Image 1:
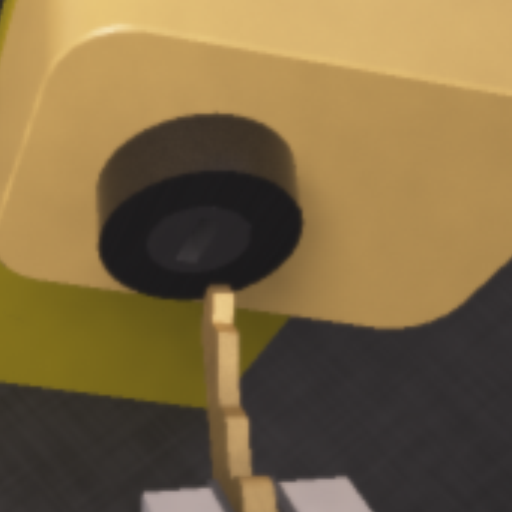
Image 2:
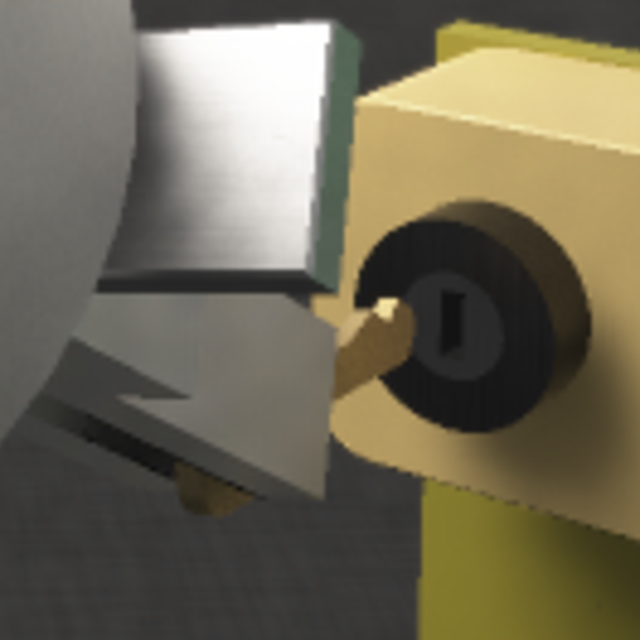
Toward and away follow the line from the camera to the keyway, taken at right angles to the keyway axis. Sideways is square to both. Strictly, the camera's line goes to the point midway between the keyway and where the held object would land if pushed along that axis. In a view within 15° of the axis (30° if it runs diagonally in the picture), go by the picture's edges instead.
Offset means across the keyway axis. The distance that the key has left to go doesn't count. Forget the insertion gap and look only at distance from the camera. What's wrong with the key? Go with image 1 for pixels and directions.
Too close to the camera.

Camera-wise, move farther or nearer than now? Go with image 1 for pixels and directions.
Farther

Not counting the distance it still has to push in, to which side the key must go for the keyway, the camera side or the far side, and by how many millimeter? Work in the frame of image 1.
To the far side, 4.3 mm.

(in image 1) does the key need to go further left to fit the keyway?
yes

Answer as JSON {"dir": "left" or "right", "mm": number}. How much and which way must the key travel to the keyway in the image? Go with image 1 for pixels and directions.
{"dir": "left", "mm": 1.9}

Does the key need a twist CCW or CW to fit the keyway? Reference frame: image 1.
It needs a 10° twist CW.

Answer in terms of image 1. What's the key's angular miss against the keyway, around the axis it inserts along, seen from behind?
10 degrees counterclockwise
